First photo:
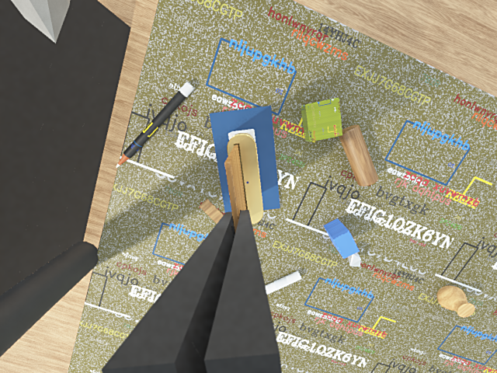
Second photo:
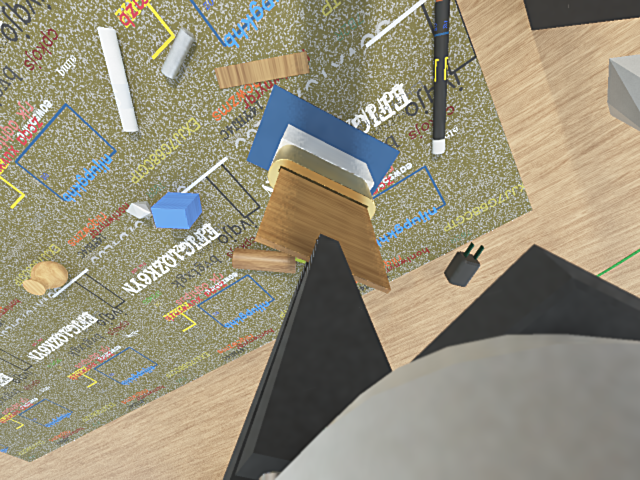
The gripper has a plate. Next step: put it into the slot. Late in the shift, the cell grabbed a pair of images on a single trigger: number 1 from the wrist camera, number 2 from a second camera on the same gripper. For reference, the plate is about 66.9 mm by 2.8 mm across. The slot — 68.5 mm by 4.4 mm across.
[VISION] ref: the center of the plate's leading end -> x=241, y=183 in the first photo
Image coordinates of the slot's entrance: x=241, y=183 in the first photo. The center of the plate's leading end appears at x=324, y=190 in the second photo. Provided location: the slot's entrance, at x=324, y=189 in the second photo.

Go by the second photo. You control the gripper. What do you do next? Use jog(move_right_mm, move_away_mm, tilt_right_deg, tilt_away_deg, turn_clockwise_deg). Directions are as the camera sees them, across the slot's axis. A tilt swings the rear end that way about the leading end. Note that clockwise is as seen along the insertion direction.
jog(-0.1, 0.1, 0, 0, 0)
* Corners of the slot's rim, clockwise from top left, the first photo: x=233, y=144, x=238, y=143, x=248, y=218, x=243, y=219
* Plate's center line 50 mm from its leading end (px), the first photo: x=239, y=203
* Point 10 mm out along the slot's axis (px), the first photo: x=241, y=186
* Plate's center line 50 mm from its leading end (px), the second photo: x=325, y=226
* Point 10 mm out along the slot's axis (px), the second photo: x=324, y=195
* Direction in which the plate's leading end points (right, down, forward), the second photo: [0.01, -0.53, 0.85]
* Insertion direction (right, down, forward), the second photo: [0.00, -0.53, 0.85]
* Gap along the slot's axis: 2.3 mm
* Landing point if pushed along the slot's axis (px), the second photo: x=324, y=189
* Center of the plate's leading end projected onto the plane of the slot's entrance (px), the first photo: x=241, y=183
